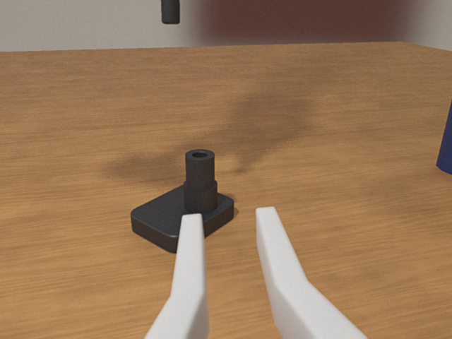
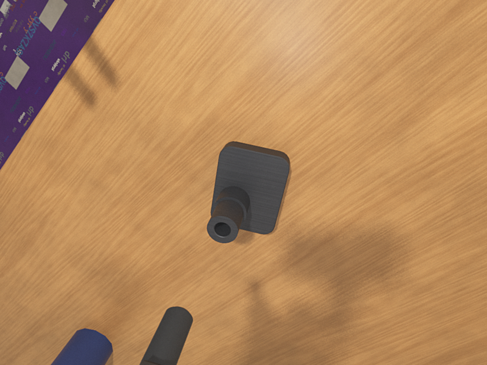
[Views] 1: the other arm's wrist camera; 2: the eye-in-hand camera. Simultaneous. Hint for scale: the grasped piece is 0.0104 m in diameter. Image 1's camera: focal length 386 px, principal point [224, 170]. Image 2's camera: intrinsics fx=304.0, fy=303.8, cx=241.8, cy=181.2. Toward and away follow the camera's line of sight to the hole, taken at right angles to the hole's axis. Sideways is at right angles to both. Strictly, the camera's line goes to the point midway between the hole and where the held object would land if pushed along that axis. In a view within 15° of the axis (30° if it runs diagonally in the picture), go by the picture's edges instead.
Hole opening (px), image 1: [199, 154]
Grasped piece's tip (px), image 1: [170, 23]
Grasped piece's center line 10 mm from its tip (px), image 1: [170, 4]
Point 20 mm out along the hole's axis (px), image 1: [199, 126]
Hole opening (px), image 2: [222, 229]
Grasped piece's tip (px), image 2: [180, 314]
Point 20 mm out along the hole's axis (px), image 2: [214, 248]
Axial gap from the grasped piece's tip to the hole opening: 86 mm
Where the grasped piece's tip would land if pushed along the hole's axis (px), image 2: [228, 202]
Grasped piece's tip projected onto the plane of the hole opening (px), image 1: [177, 163]
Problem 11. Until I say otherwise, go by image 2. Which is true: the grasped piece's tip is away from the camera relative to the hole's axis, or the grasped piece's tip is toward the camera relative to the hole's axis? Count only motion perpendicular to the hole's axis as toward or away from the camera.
Toward
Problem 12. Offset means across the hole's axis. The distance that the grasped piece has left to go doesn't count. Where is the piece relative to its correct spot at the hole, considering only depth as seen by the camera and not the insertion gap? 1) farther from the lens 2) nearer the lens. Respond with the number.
2
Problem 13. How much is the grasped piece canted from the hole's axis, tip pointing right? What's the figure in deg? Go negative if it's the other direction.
0
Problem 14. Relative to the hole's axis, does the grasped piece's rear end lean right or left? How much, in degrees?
0 degrees
